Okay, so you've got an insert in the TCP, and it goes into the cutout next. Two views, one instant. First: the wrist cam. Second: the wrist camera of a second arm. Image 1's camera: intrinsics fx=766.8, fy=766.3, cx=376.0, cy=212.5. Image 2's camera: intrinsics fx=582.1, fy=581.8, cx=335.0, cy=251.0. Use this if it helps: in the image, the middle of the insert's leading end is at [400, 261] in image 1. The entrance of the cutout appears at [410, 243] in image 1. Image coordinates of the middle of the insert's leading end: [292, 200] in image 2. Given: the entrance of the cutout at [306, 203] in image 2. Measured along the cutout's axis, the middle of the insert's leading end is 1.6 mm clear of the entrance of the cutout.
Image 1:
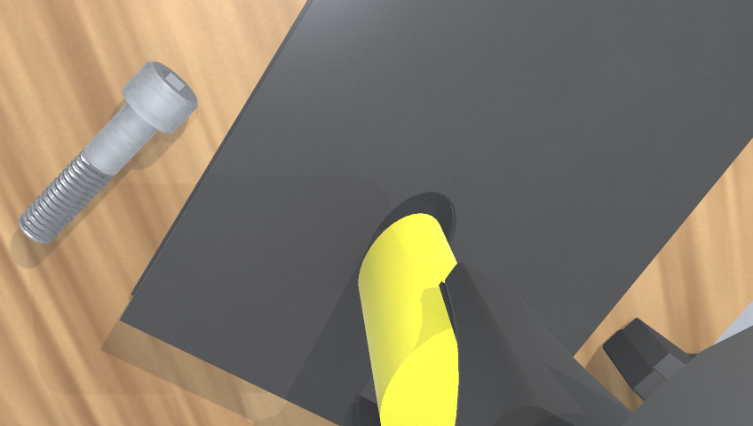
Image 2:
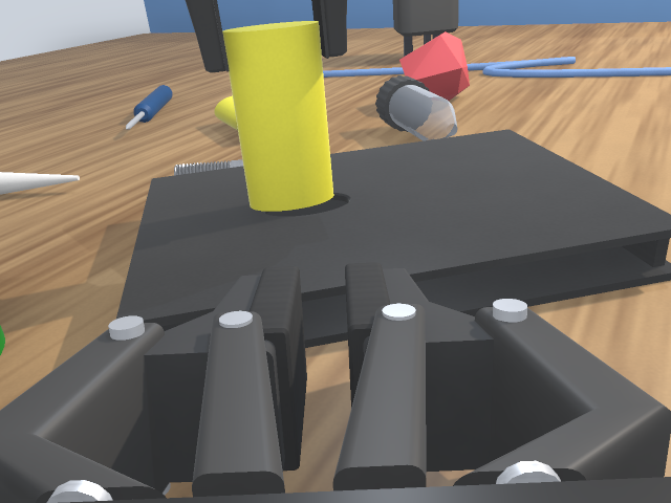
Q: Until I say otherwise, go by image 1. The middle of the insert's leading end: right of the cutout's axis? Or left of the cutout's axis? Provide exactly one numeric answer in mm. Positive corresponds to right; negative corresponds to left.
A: -3.1

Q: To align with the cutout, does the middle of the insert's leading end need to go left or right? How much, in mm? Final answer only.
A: right, 3.1 mm

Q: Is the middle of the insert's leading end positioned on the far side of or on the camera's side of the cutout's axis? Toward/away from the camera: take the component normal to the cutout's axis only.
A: far side

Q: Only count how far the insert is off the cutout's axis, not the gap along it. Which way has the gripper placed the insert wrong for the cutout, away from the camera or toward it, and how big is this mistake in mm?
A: Away from the camera, 2.3 mm.
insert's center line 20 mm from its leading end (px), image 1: [414, 308]
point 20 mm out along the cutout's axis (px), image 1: [425, 288]
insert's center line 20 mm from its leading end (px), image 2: [283, 127]
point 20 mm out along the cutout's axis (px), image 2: [298, 131]
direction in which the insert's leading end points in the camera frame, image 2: [0.08, 0.89, 0.45]
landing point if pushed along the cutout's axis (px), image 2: [292, 205]
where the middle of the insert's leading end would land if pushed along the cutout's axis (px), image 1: [399, 257]

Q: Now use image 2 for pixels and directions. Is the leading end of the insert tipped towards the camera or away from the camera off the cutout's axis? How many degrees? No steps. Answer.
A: 0.0°
